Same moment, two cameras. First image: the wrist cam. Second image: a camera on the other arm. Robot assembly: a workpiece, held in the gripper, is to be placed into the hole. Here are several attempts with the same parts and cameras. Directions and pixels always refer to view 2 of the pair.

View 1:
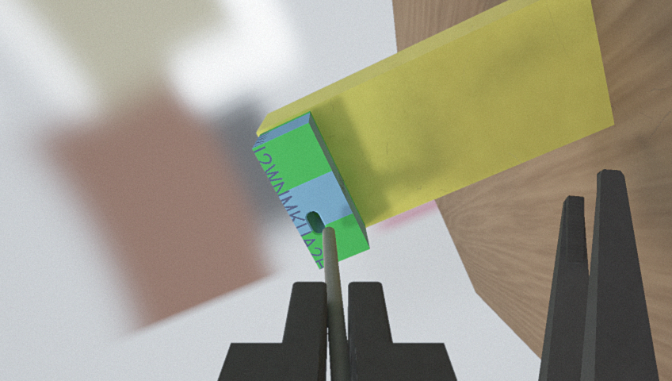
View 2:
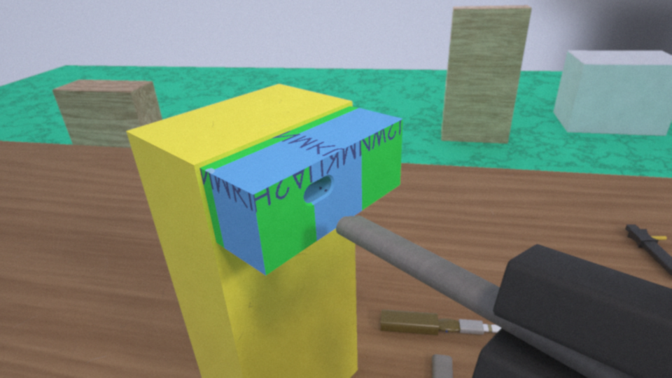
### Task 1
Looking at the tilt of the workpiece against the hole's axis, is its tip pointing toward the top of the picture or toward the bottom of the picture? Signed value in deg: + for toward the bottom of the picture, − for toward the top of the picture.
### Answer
-3
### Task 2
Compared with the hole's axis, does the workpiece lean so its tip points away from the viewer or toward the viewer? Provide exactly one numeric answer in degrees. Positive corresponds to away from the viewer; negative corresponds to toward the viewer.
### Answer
+3
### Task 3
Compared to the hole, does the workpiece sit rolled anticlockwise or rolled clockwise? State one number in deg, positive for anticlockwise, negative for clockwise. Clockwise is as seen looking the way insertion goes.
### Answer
-24
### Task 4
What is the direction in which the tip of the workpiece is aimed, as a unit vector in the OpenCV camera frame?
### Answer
[-0.70, -0.34, 0.63]
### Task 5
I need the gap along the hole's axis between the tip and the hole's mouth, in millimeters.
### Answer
12.5 mm

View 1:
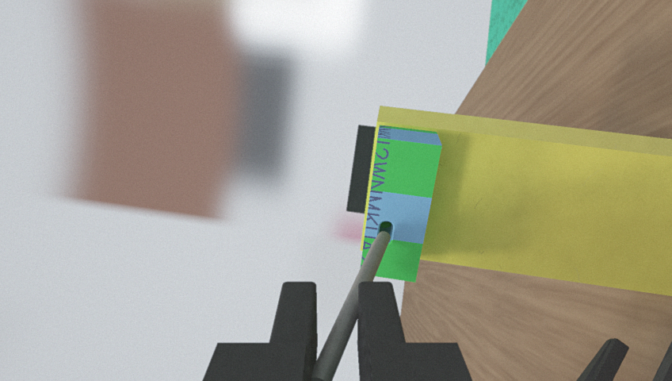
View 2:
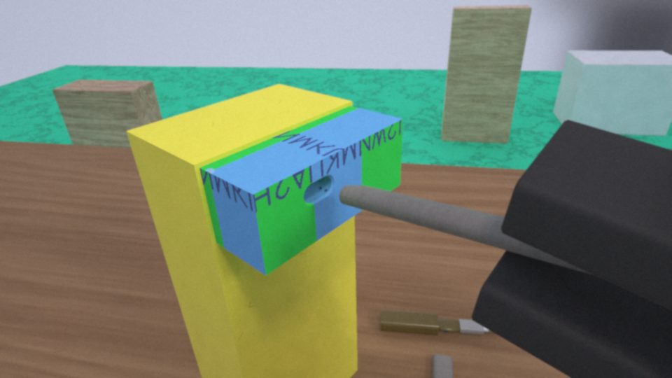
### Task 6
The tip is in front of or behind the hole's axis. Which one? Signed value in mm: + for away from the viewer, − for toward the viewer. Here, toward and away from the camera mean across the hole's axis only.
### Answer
+0.1
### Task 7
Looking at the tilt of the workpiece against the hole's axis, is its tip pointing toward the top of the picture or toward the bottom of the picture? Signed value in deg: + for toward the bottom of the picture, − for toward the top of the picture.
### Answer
+6
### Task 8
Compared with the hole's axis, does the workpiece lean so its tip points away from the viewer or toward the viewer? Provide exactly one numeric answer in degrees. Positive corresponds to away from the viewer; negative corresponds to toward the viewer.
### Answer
+10
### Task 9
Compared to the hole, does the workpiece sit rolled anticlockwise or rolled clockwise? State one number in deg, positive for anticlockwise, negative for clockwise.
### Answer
-21
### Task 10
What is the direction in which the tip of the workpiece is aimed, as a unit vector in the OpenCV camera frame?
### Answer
[-0.67, -0.17, 0.72]
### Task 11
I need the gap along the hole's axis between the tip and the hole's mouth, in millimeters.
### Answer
10.6 mm

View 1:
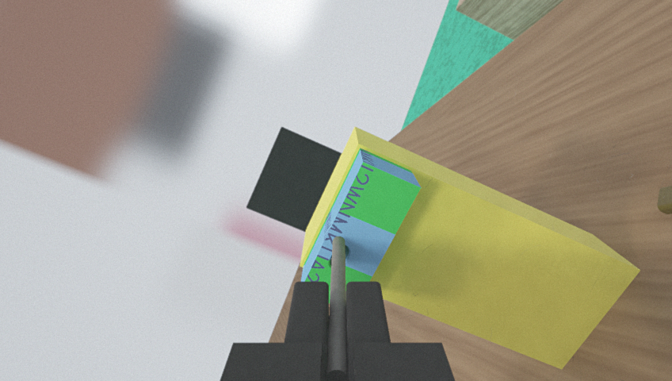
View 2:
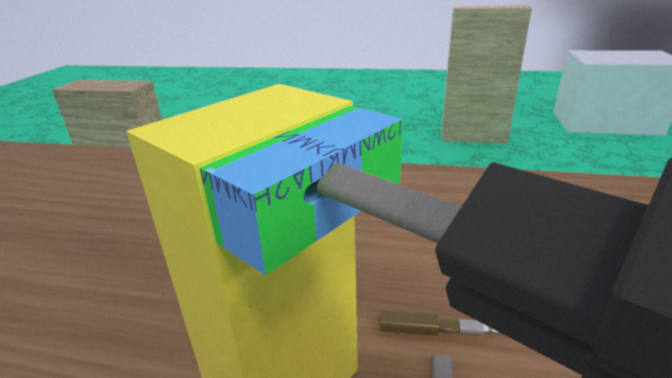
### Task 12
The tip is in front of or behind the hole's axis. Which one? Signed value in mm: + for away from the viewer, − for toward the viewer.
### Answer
+1.8
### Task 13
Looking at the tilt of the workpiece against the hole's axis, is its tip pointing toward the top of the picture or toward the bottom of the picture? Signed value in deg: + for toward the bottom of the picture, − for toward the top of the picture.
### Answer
0
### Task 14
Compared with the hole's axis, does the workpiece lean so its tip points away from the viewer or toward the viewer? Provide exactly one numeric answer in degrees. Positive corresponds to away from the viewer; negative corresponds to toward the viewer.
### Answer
+1
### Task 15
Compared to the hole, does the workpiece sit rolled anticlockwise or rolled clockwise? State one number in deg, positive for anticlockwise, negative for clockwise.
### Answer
+24
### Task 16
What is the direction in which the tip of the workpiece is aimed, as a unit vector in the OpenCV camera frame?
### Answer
[-0.74, -0.30, 0.60]
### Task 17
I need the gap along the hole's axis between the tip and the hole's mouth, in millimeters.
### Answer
0.2 mm

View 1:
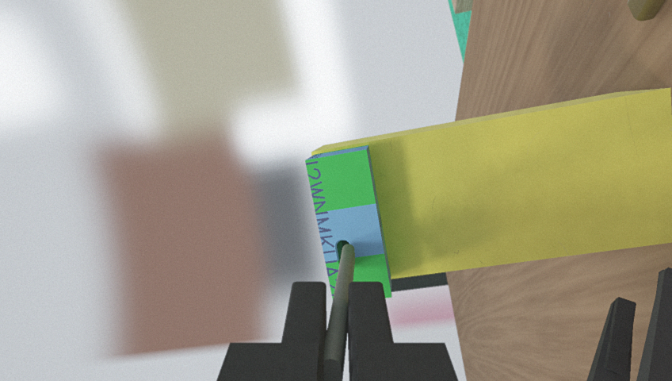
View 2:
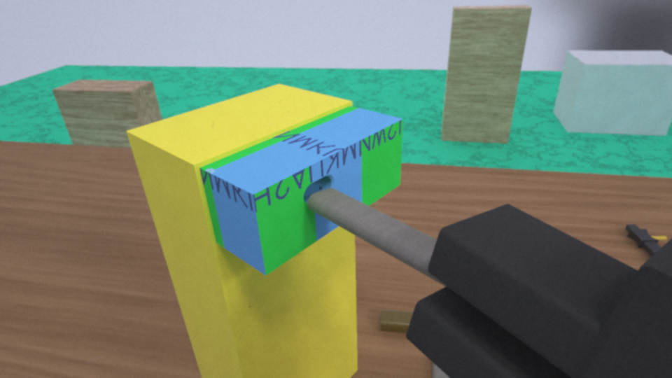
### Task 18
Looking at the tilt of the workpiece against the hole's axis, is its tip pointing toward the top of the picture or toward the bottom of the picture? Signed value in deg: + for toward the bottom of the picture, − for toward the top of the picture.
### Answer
-3
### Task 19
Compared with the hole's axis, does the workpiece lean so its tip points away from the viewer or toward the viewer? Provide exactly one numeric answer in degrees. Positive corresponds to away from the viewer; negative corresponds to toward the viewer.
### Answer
+2
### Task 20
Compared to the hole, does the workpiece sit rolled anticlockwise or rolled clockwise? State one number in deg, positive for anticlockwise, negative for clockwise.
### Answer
-9
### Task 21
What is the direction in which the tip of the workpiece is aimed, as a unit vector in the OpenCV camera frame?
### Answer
[-0.70, -0.34, 0.63]
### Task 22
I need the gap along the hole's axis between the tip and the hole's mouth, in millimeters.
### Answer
1.5 mm

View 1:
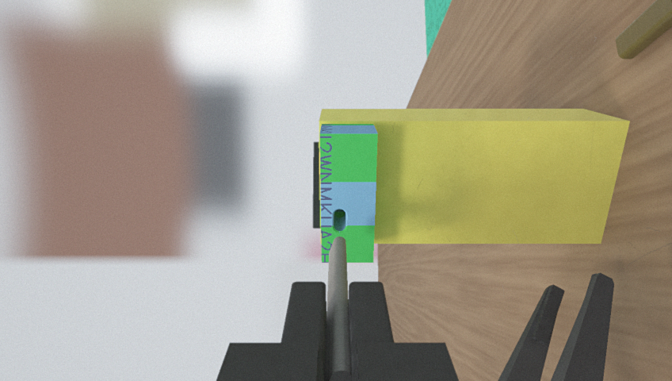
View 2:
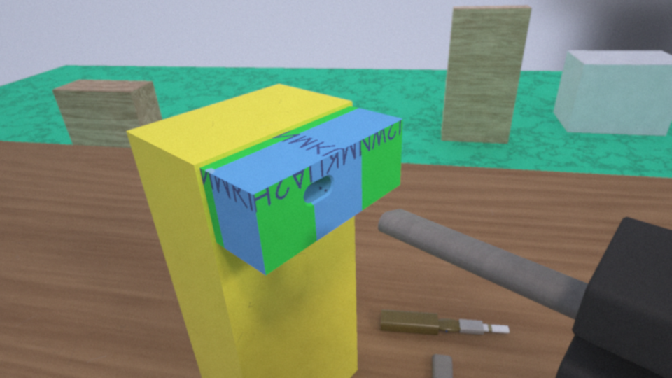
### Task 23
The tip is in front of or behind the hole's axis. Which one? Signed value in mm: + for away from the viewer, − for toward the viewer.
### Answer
-1.5
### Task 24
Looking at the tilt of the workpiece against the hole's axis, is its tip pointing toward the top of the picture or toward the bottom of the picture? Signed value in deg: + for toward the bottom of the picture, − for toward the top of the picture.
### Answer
0
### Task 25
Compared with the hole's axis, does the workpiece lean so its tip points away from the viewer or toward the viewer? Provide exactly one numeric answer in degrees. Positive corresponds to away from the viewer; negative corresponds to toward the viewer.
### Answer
0
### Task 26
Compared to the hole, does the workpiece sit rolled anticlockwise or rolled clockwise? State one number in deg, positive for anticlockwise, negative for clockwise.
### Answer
-19
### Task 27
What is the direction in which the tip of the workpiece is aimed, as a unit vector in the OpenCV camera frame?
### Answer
[-0.74, -0.31, 0.59]
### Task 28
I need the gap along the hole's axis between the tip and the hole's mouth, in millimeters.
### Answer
23.9 mm
